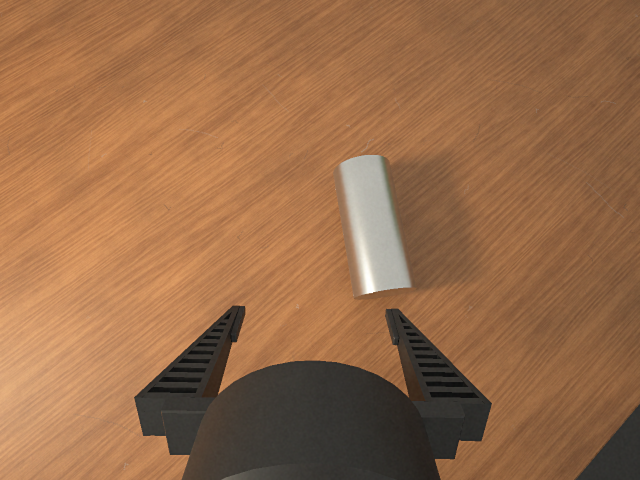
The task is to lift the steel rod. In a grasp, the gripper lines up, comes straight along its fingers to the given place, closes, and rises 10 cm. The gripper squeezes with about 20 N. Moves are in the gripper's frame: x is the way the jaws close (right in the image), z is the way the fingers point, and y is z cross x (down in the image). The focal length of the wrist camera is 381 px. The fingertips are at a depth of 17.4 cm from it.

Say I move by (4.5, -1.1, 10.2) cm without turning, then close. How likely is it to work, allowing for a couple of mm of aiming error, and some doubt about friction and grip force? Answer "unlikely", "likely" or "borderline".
borderline

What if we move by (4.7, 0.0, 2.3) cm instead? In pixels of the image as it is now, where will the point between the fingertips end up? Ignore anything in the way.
(406, 286)

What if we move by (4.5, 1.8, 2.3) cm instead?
(399, 316)

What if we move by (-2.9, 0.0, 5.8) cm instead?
(268, 253)

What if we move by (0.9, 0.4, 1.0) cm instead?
(334, 306)

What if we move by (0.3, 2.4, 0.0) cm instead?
(321, 352)

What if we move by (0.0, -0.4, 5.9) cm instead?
(316, 248)

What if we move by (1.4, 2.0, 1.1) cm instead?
(343, 332)
